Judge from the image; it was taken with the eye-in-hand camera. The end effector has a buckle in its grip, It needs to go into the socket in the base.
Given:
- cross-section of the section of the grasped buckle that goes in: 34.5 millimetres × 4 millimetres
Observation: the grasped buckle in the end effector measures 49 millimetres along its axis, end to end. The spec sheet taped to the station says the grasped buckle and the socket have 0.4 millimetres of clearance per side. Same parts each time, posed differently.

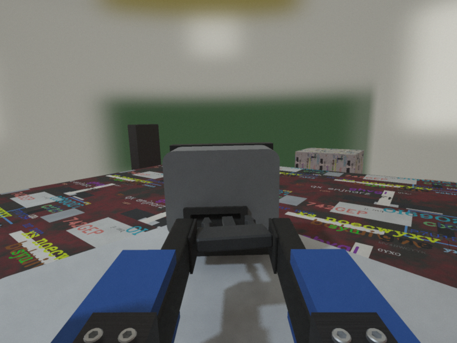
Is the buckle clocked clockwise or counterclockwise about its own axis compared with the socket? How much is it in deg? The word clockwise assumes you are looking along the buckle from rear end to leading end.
1° counterclockwise
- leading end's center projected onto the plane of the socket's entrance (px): [227, 217]

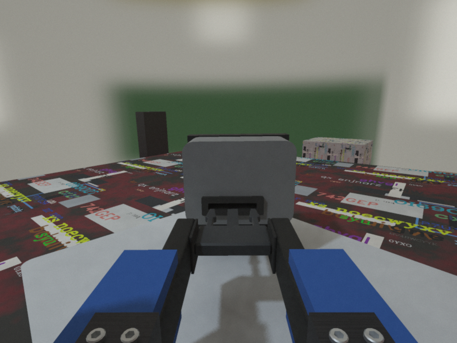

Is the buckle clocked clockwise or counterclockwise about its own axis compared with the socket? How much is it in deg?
0°

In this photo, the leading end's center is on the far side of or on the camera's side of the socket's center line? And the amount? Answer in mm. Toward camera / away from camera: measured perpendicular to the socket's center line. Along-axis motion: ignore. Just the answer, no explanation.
0.0 mm
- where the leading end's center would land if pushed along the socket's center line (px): [232, 206]

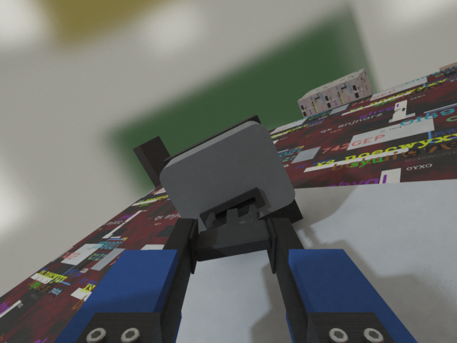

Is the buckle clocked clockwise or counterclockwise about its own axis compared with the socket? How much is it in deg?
14° clockwise

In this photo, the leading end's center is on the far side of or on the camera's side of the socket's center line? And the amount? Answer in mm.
0.0 mm
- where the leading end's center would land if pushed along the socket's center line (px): [232, 210]

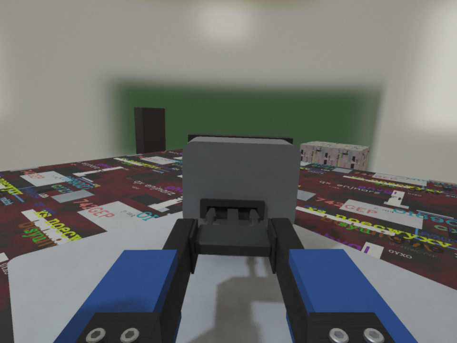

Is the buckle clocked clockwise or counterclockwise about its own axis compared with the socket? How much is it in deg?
0°

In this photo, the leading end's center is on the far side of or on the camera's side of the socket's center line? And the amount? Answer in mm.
0.1 mm to the camera's side
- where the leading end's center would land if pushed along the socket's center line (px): [232, 210]
